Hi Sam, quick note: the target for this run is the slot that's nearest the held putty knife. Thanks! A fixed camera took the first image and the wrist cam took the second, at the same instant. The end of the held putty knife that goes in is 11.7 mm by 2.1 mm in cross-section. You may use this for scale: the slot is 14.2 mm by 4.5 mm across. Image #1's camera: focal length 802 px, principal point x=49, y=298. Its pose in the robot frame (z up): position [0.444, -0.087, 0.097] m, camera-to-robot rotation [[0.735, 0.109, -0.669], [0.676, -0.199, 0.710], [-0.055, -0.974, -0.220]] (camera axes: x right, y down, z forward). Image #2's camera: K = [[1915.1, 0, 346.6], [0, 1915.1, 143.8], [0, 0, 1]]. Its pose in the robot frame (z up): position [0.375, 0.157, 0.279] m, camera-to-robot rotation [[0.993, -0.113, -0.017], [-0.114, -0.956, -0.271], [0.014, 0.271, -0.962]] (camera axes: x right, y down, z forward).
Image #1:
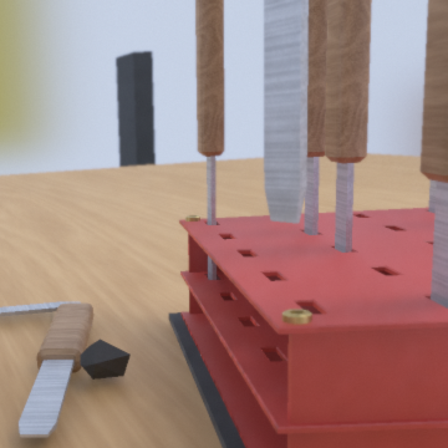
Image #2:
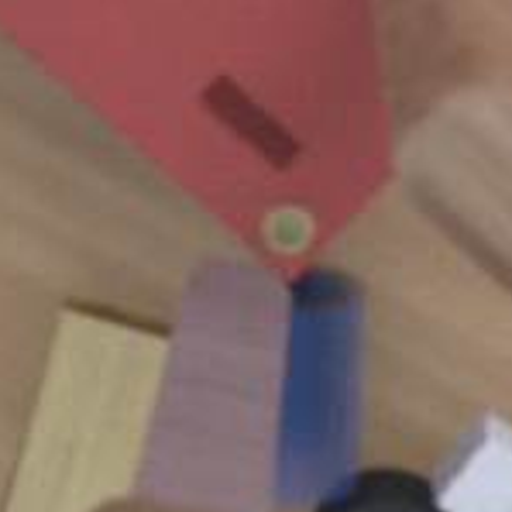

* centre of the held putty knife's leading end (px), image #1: x=284, y=221
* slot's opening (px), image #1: x=311, y=306
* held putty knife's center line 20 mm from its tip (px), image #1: x=285, y=133
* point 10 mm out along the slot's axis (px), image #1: x=312, y=266
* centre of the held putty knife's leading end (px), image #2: x=241, y=267
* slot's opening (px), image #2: x=252, y=125
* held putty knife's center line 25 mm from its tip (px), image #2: x=227, y=344
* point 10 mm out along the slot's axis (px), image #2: x=249, y=146
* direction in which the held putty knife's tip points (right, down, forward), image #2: [0.00, -0.25, 0.97]
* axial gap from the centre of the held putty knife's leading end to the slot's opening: 22 mm
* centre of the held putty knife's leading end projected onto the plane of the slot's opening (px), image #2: x=248, y=209
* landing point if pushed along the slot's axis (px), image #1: x=283, y=315
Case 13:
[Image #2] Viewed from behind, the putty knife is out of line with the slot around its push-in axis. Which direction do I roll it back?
Clockwise
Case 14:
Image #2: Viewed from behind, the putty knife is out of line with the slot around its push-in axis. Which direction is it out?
Counterclockwise
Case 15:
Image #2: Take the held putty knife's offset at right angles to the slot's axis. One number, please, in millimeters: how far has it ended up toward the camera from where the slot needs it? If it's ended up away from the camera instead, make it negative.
-11 mm
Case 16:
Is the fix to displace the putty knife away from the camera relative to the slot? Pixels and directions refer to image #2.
No
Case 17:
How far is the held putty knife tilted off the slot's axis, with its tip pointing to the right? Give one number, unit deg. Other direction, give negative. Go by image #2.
1
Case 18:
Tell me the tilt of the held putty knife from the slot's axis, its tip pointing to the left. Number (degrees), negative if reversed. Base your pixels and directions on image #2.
-1
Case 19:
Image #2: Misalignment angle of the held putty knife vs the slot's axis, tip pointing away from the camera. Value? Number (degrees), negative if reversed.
1
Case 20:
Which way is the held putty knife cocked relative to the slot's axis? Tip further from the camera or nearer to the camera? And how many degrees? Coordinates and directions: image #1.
1° nearer
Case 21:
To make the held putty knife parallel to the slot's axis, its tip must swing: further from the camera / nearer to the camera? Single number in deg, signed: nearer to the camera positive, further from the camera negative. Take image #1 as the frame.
-1
